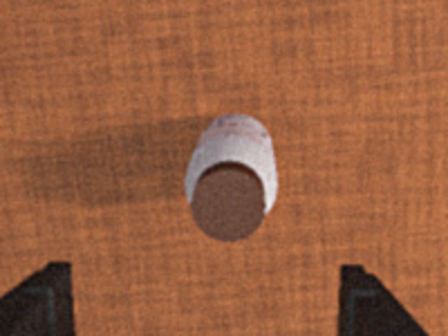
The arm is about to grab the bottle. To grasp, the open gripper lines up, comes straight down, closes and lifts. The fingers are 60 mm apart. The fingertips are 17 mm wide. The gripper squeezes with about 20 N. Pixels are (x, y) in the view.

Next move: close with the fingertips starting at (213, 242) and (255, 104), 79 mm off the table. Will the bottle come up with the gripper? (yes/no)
yes
